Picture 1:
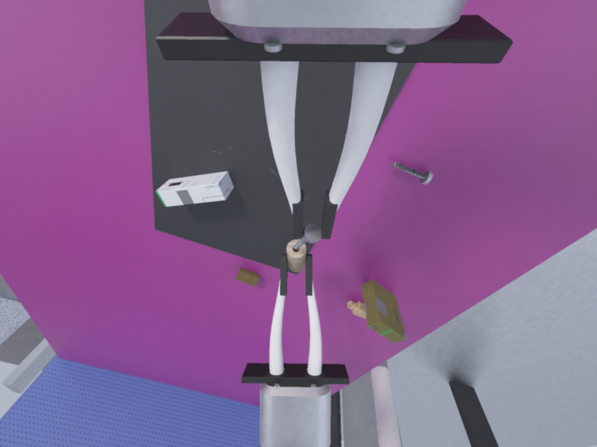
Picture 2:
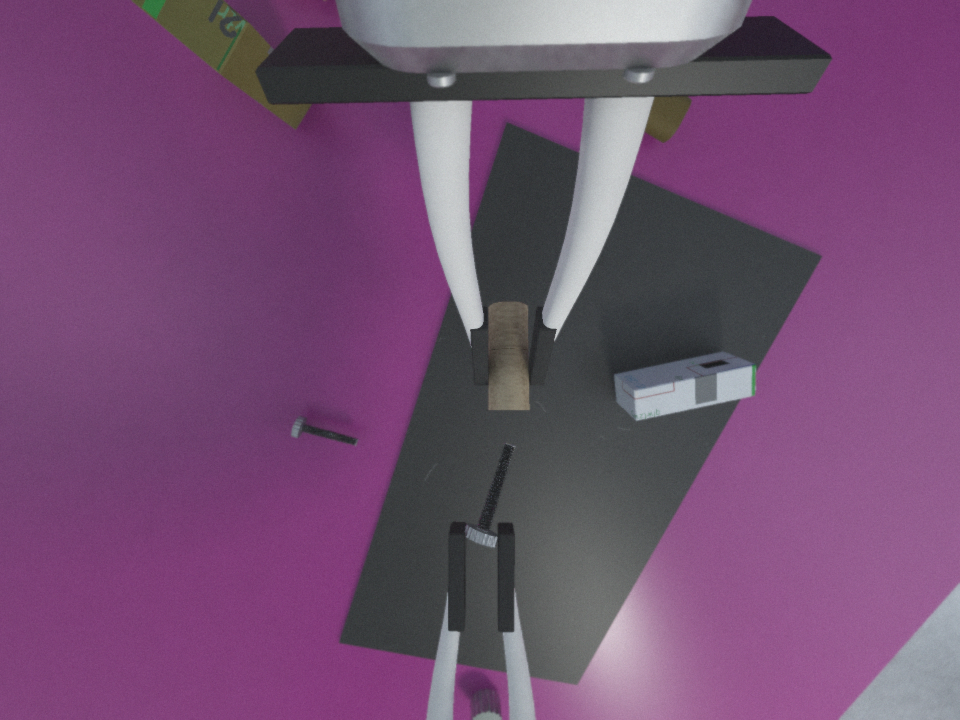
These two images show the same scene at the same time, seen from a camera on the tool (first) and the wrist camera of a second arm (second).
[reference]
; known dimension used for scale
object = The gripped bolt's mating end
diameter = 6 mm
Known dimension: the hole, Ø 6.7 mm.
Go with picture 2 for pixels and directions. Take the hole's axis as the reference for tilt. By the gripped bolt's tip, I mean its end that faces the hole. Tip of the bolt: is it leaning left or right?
Right.

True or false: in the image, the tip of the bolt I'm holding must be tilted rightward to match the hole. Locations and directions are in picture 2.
False

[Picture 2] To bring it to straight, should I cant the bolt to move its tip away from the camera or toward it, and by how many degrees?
Tip toward the camera, 8°

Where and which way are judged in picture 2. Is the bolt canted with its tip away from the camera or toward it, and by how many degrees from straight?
Tip away from the camera, 8°

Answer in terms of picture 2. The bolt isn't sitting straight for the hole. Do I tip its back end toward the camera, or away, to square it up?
Away

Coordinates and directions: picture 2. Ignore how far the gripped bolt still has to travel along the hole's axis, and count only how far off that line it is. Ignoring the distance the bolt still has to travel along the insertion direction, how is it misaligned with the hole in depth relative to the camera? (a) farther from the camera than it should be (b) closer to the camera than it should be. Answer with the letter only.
b

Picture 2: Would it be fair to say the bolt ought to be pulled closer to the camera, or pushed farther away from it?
pushed
